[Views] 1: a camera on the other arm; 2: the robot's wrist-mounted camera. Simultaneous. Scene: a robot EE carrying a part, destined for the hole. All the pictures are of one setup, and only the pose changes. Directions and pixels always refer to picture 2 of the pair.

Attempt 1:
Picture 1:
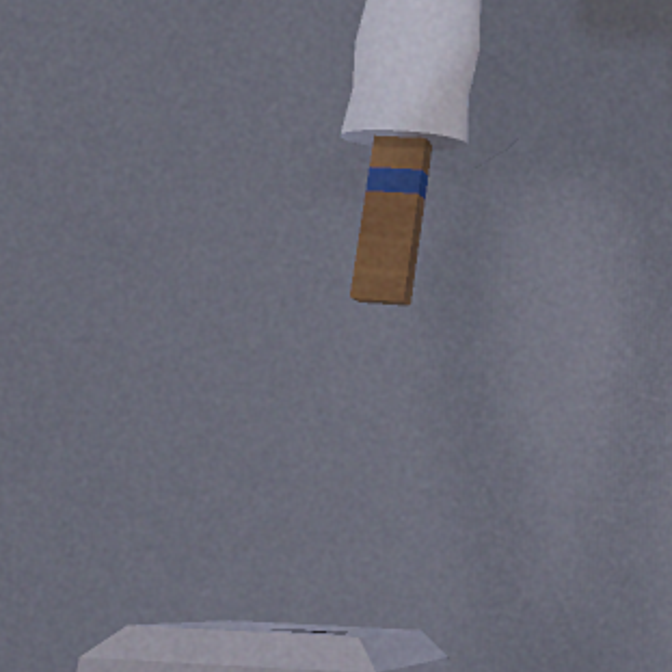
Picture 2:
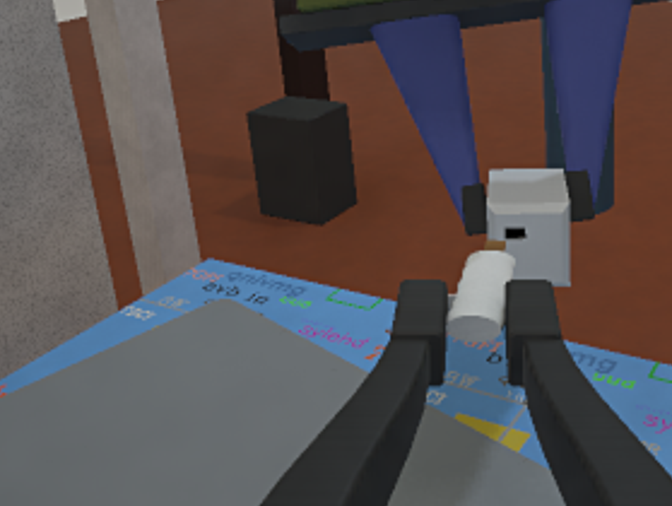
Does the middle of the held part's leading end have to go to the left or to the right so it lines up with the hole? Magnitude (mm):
right, 5 mm
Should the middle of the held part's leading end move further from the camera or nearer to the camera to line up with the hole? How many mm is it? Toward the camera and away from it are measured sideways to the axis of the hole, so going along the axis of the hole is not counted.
further, 6 mm
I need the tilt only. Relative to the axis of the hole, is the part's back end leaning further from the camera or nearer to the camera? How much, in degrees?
nearer, 4°
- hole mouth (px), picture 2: (515, 233)
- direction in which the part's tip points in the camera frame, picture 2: [0.10, -0.19, 0.98]
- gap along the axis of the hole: 24 mm

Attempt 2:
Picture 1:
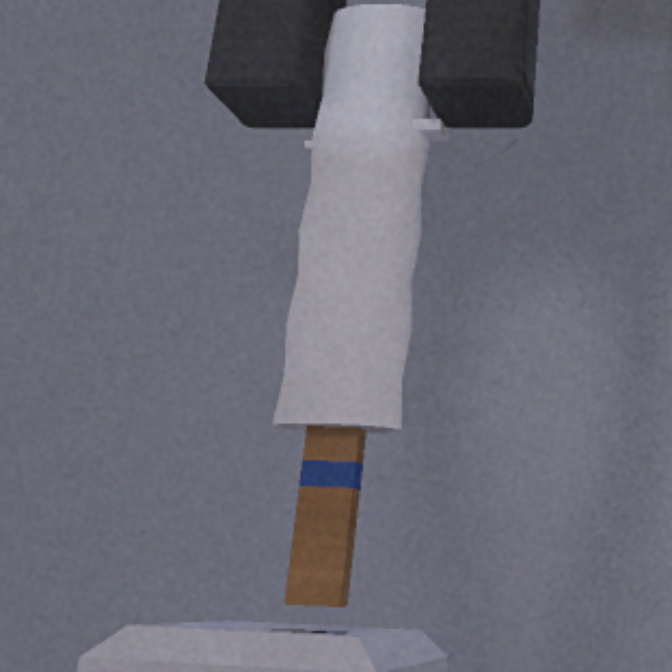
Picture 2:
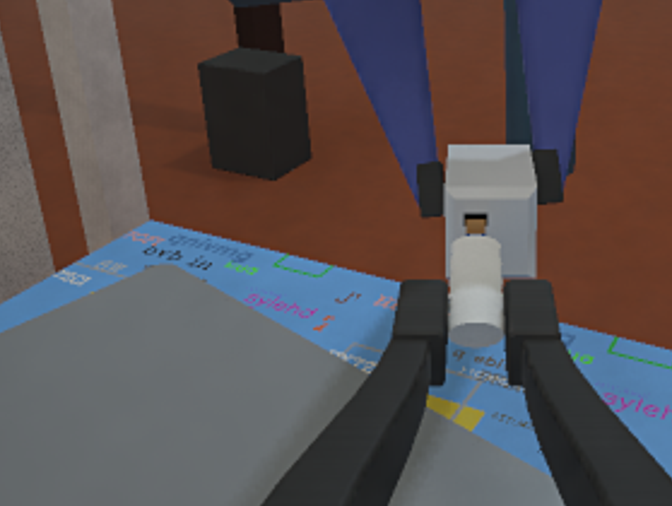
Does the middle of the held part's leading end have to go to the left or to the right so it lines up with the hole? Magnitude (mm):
0 mm
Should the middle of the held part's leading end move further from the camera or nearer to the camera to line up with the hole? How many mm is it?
0 mm
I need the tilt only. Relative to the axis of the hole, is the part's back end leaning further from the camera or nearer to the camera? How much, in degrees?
0°
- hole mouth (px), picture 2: (475, 219)
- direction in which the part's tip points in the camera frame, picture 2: [0.00, -0.31, 0.95]
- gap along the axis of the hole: 2 mm
